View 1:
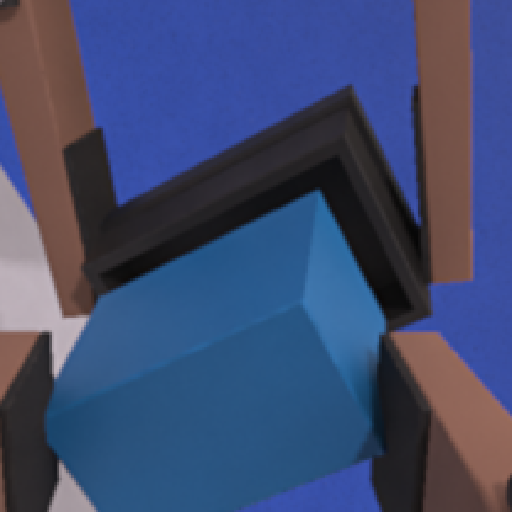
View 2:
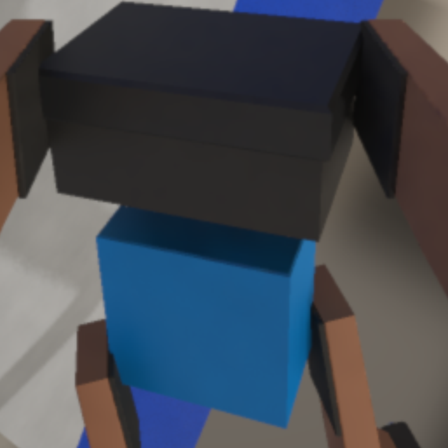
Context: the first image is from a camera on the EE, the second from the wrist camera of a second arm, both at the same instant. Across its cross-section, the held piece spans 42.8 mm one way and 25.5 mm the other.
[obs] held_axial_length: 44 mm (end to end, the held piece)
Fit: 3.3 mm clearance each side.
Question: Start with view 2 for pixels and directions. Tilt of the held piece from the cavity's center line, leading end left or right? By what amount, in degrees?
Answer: 0.2 degrees right
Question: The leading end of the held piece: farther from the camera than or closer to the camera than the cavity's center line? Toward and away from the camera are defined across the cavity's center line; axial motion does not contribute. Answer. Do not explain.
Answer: Closer
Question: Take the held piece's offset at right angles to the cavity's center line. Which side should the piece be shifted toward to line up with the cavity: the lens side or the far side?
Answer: the far side
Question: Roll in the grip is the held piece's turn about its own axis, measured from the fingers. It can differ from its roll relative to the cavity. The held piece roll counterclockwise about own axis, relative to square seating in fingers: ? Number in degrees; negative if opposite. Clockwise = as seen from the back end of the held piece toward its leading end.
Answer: 29.6
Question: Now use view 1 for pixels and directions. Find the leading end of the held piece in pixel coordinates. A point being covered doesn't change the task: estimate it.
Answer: [241, 307]
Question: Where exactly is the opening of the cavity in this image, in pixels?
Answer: [255, 292]
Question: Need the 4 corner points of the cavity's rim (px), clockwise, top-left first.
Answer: [98, 274], [337, 154], [414, 310], [184, 410]
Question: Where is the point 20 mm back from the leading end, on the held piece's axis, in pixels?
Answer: [227, 359]
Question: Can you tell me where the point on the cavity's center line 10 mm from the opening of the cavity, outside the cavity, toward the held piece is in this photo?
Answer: [249, 314]
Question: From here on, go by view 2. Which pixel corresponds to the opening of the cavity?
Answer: [211, 167]
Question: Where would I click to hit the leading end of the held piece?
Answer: [209, 218]
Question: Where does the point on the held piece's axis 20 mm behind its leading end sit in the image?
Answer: [211, 289]
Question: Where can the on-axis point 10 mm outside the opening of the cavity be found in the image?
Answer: [213, 206]
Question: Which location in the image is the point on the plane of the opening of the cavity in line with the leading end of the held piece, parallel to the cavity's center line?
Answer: [207, 174]
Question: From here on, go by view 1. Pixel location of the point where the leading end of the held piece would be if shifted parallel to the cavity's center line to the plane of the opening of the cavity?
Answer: [247, 280]
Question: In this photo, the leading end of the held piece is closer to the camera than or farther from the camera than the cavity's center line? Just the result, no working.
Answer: Closer
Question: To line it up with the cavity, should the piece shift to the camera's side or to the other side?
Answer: the other side
